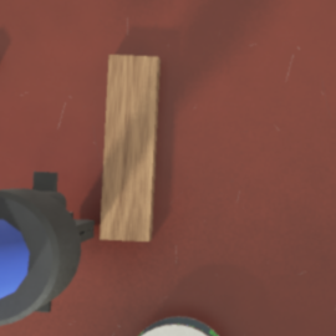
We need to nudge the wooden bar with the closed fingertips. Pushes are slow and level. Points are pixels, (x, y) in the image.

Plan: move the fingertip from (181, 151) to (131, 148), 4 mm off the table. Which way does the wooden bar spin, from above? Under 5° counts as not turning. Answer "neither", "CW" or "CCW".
neither
